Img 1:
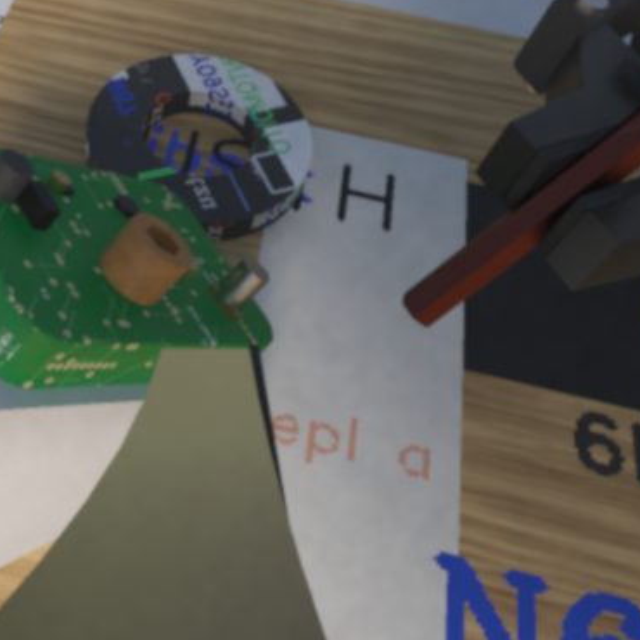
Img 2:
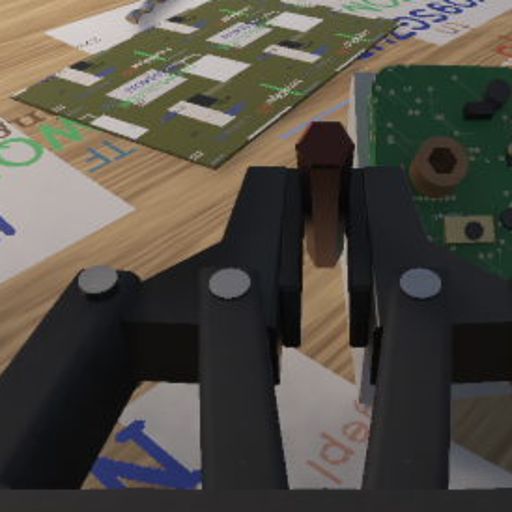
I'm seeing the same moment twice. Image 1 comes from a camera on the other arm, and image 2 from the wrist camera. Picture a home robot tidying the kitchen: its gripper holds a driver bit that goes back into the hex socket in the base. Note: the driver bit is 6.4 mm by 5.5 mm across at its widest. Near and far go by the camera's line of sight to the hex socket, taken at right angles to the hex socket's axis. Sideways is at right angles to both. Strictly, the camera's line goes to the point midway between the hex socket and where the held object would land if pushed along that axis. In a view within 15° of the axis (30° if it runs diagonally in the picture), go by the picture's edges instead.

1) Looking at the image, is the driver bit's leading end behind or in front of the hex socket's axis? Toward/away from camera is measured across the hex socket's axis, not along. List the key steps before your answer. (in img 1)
Img 1: tip at [413, 311], hex socket at [163, 240]
Img 2: tip at [325, 252], hex socket at [442, 160]
Let g be the gap along the axis, d the offset away from img 1's camera, and s the offset downward in img 1
s ≈ 33.9 mm
In img 1 it looks 17.1 mm out along the axis: 0.92 g + 0.4 d - 0.05 s = 17.1
In img 2 it looks -8.5 mm across the axis (right is positive): 0.86 d - 0.52 s = -8.5
Solving: g = 15.8 mm, d = 10.6 mm
Final answer: behind
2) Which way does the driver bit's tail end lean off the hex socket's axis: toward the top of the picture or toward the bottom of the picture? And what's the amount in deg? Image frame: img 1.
4° down
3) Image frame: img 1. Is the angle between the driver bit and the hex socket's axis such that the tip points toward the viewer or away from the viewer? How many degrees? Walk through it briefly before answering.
If it were straight, the driver bit would be seen about 74° from end-on
It's seen about 73° from end-on
Its tail end leans 74 - 73 = 1° toward the viewer, so its tip points away from the viewer
Final answer: 1° away
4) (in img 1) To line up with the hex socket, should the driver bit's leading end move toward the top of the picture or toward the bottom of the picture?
up
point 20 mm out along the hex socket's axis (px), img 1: [249, 144]
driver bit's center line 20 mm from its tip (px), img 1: [523, 226]
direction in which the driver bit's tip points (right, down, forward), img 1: [-0.63, 0.63, 0.45]
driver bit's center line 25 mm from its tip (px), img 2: [325, 214]
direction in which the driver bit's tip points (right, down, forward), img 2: [0.00, 0.37, 0.93]
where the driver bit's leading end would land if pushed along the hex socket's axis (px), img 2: [319, 270]
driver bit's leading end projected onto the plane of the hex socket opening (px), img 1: [339, 377]
